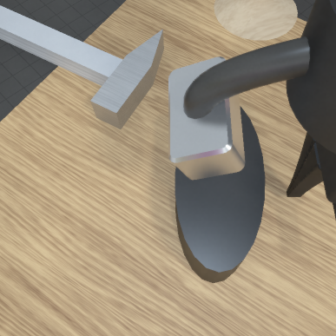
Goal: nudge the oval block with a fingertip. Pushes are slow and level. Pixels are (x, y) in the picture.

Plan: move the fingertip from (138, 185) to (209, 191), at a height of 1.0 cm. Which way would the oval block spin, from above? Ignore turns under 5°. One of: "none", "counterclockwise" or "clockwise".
none

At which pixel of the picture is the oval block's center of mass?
(217, 186)

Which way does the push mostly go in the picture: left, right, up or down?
right
